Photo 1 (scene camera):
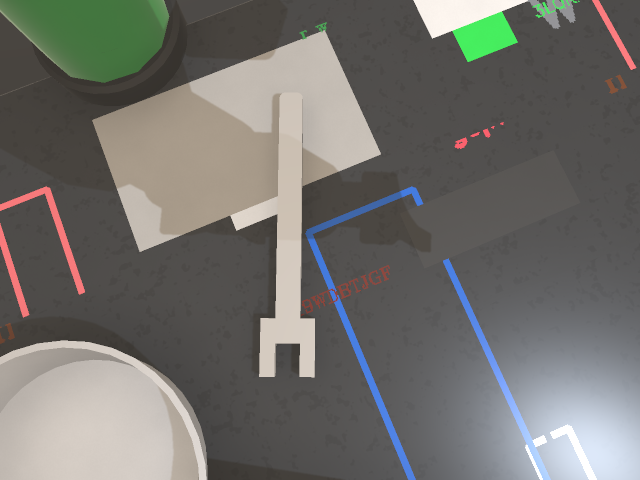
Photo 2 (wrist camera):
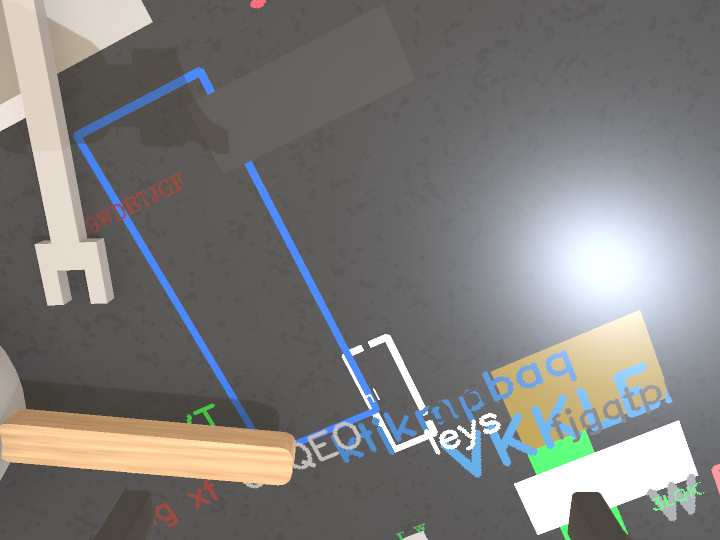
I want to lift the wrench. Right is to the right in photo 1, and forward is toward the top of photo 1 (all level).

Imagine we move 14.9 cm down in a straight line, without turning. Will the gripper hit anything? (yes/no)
no
